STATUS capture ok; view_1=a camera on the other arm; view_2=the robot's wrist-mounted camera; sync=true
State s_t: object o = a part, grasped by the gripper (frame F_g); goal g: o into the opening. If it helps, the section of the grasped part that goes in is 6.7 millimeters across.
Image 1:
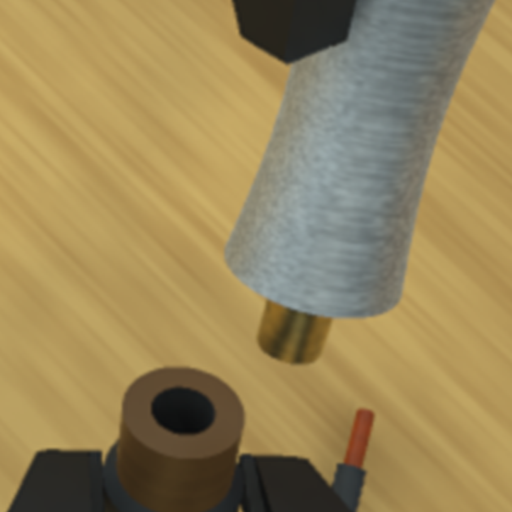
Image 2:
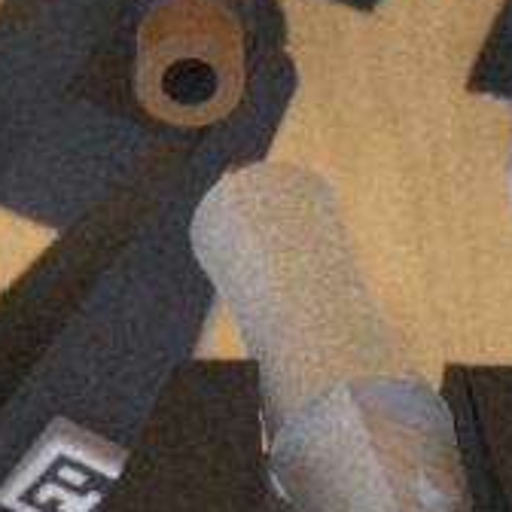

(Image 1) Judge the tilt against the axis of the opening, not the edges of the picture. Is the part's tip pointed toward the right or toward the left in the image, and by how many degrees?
Toward the left, 3°

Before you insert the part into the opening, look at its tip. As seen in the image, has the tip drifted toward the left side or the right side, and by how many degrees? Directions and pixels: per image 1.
The left side, 3 degrees

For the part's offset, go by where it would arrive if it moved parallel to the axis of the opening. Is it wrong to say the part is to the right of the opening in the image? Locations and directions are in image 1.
No

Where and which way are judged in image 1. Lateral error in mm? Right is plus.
9.2 mm

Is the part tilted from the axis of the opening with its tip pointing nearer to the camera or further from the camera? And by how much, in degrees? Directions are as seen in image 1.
12° nearer
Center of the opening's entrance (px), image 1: [183, 410]
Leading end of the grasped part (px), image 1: [288, 346]
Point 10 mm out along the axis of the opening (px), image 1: [193, 345]
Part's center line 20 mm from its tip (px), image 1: [343, 166]
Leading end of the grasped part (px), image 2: [246, 181]
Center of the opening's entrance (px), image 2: [189, 82]
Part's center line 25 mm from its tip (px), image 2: [304, 315]
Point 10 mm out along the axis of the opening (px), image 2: [189, 130]
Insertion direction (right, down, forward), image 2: [0.05, -0.60, 0.79]
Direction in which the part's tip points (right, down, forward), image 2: [-0.15, -0.52, 0.84]
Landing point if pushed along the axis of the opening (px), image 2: [243, 125]
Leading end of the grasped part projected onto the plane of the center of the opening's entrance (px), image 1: [270, 420]

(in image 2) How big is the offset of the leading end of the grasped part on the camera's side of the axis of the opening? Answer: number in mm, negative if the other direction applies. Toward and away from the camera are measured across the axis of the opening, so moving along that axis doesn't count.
-6.6

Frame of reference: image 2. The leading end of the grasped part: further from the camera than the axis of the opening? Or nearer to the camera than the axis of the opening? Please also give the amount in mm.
6.6 mm further
